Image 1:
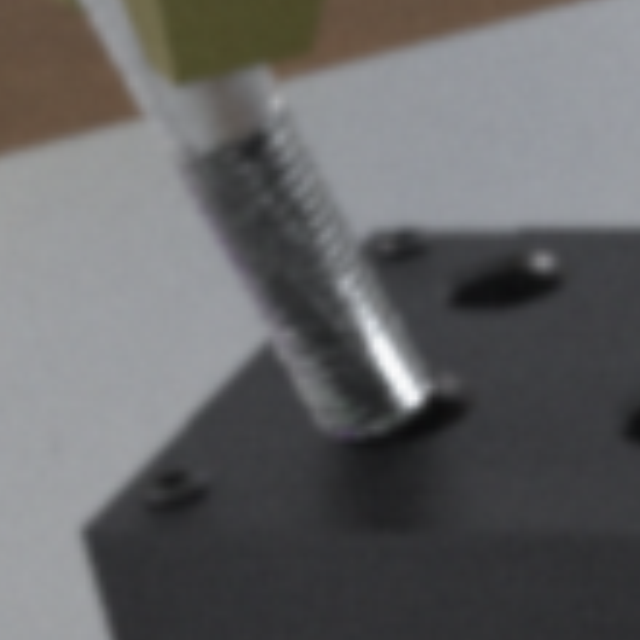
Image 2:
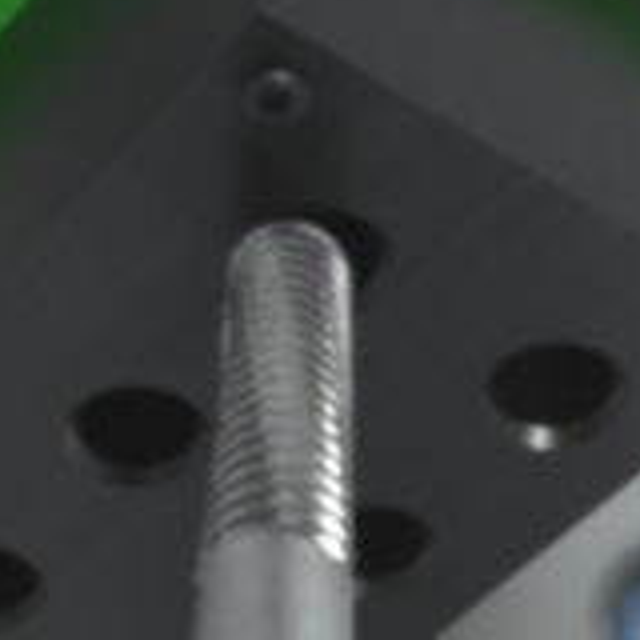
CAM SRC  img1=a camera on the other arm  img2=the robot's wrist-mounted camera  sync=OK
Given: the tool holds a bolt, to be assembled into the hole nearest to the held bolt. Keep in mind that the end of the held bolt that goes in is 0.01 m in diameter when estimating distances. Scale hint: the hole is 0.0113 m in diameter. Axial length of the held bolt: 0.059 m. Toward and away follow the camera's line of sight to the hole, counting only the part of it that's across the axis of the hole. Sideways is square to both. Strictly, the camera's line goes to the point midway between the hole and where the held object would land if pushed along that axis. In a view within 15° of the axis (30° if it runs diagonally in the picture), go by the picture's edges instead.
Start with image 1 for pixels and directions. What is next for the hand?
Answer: Swing the bolt's rear end 13 degrees right and 6 degrees farther from the camera, pivoting on its tip. Move the bolt 1.9 mm right and 2.7 mm farther from the camera. Then push it straight in.
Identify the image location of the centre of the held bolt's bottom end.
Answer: (376, 404)
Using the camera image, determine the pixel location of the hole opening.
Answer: (401, 410)
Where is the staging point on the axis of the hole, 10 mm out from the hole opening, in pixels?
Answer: (380, 312)
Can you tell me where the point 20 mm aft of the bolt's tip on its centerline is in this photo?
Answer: (279, 224)
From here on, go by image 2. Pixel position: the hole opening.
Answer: (316, 266)
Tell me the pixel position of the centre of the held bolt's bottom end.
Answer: (289, 272)
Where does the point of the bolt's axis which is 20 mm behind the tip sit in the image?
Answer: (280, 465)
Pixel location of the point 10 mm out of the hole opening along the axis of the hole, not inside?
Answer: (321, 377)
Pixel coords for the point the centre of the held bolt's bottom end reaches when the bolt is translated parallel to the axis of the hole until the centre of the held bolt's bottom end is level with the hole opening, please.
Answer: (289, 246)
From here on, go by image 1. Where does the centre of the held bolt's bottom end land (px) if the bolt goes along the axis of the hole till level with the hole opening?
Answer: (382, 428)
